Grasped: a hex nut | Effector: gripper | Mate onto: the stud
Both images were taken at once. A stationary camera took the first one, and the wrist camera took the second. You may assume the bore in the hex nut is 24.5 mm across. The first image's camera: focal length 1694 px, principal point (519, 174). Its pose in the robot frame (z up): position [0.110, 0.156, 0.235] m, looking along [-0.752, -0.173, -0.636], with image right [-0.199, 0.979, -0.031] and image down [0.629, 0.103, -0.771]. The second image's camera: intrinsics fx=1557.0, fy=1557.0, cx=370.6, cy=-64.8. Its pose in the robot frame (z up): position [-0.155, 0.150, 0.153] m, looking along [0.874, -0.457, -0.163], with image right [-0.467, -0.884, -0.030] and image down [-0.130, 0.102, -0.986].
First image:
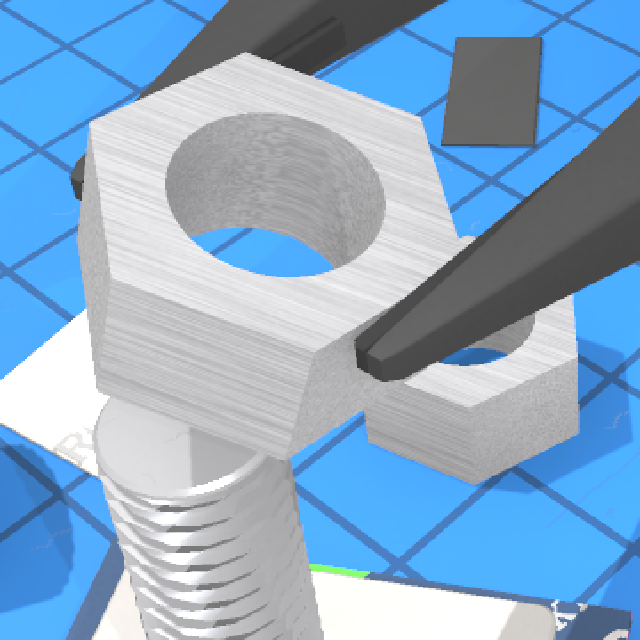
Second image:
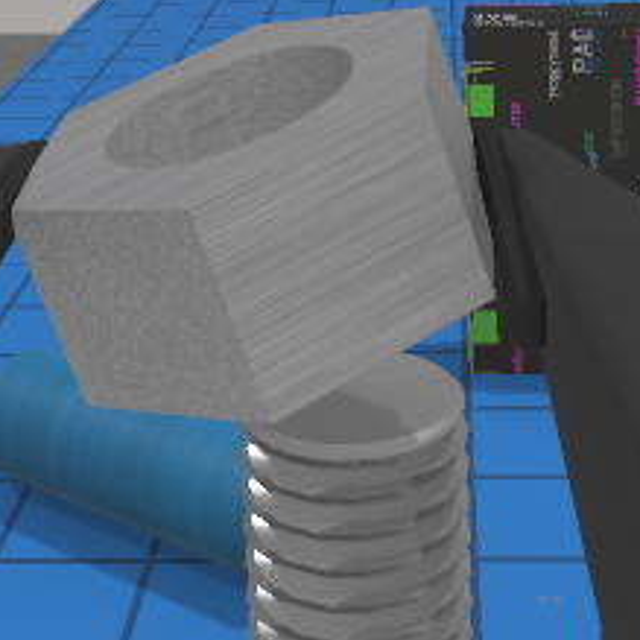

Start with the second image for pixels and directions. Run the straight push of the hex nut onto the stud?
No. Swing the hex nut's top 17° right and 5° away from the camera, pivoting on its lower end. Shift the hex nut 5 mm right and 9 mm away from the camera. Then slide it straight on.
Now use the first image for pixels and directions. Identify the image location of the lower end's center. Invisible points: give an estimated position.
(251, 305)
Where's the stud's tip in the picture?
(186, 420)
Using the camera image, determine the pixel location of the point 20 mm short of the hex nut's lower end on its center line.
(276, 193)
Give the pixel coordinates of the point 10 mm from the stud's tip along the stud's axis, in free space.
(173, 363)
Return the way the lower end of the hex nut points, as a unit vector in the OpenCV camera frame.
[-0.25, 0.67, 0.70]
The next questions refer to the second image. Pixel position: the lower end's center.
(300, 293)
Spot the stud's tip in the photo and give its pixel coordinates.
(352, 393)
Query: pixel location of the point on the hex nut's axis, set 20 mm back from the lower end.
(230, 107)
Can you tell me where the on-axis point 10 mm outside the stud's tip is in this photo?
(349, 301)
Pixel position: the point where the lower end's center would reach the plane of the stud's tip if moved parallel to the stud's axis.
(306, 439)
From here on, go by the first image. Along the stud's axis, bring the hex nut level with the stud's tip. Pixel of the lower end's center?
(267, 391)
